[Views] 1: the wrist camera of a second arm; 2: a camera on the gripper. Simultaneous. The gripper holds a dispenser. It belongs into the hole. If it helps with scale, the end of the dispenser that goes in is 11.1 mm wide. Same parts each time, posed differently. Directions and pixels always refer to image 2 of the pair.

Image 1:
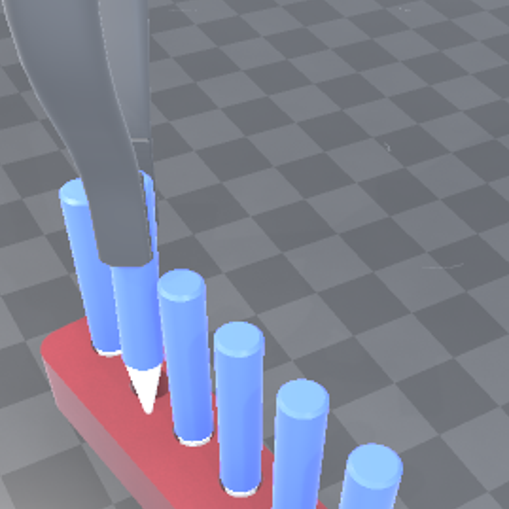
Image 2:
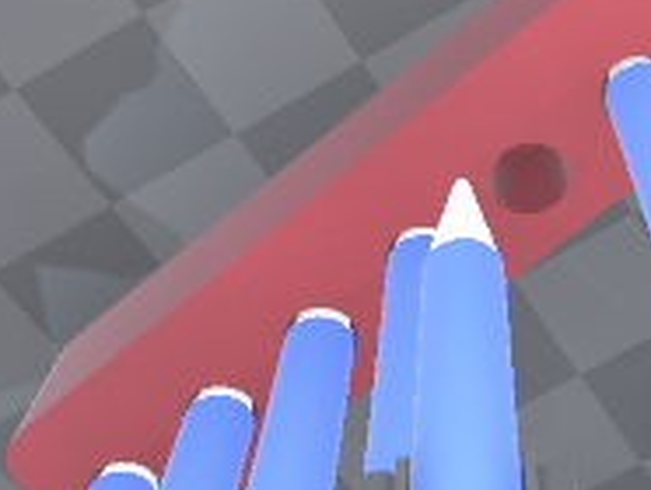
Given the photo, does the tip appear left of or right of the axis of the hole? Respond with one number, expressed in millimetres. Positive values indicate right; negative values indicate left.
-11
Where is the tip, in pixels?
(461, 183)

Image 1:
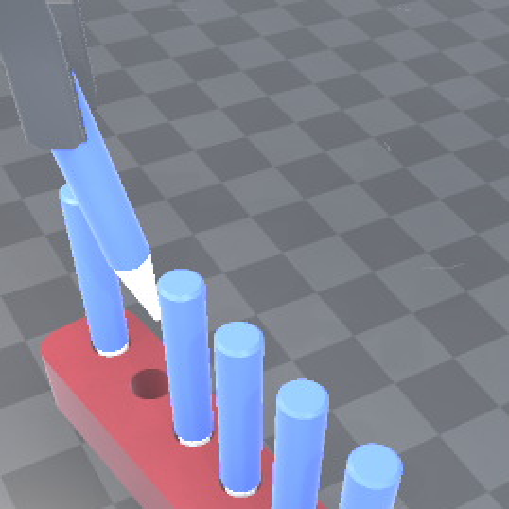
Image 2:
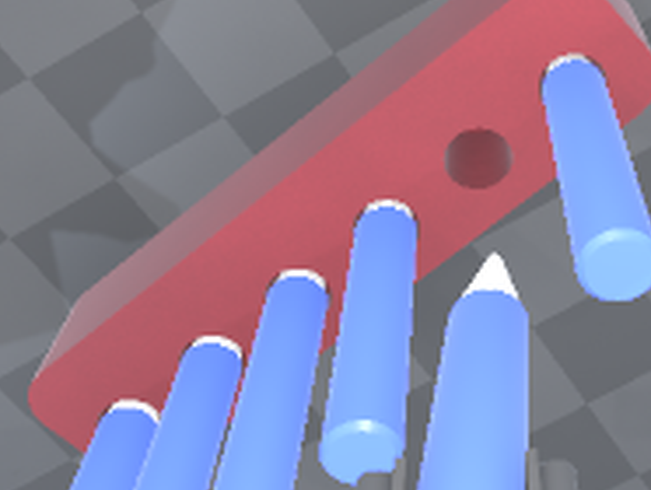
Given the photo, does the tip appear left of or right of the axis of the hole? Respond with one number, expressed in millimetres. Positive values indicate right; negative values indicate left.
2
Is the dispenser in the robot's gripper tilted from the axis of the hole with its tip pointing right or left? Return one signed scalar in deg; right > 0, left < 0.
3.7
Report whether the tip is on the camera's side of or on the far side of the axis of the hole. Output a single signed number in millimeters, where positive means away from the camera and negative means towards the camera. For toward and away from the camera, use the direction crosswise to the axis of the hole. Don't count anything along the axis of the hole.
5
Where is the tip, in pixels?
(494, 260)

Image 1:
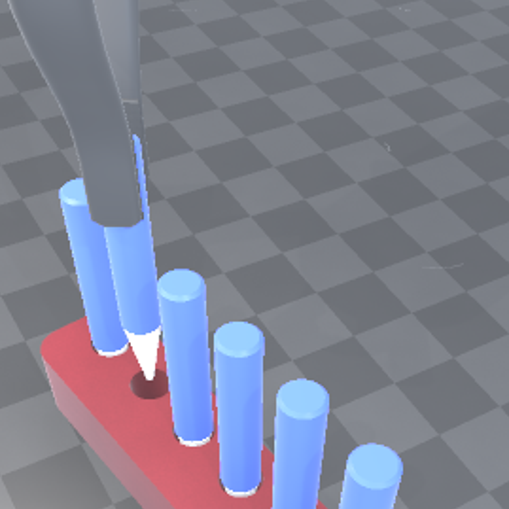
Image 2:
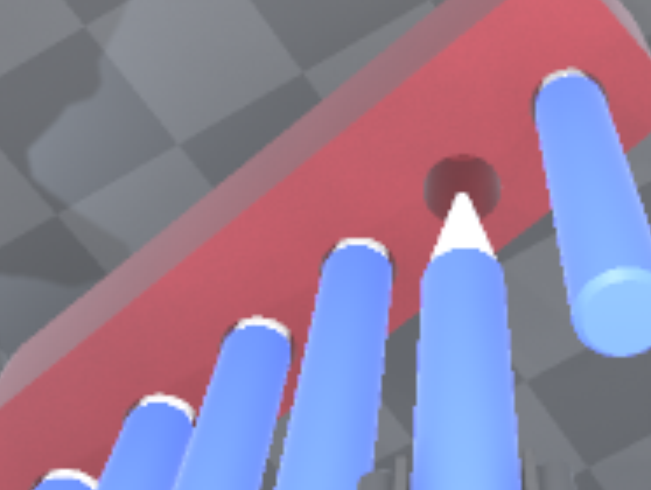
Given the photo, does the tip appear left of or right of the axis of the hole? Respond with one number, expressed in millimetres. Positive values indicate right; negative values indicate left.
0
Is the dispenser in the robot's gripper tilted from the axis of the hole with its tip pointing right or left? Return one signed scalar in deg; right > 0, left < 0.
0.0
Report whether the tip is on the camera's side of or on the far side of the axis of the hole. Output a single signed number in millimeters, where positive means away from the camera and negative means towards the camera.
0
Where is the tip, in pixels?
(462, 198)

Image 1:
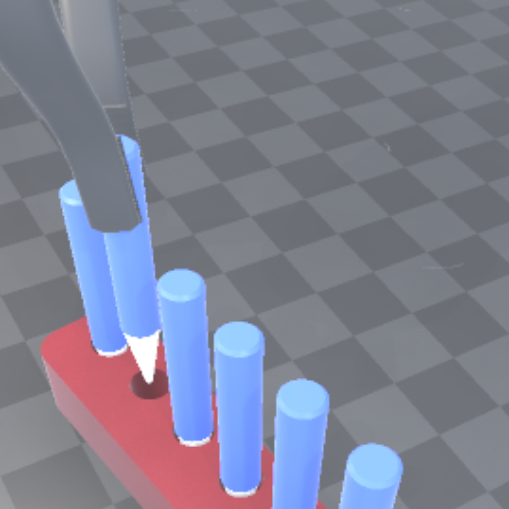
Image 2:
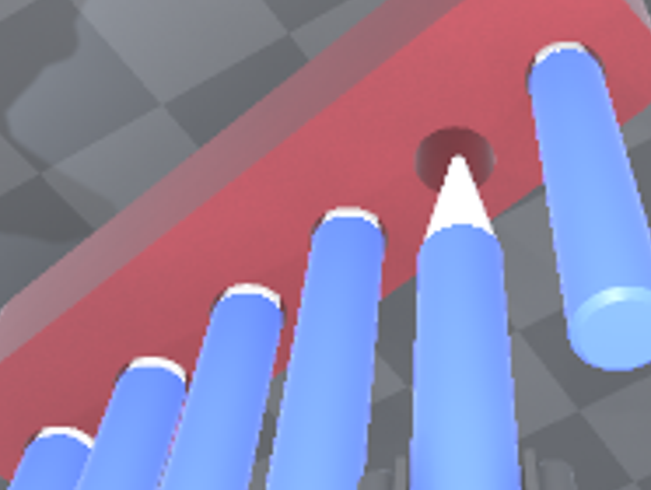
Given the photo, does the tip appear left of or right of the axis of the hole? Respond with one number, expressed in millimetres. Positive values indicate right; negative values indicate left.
1
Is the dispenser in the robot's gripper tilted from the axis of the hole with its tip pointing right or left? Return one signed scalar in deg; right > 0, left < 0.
0.0
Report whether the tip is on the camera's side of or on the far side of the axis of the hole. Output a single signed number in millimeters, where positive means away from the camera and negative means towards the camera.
0
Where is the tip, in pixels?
(458, 162)
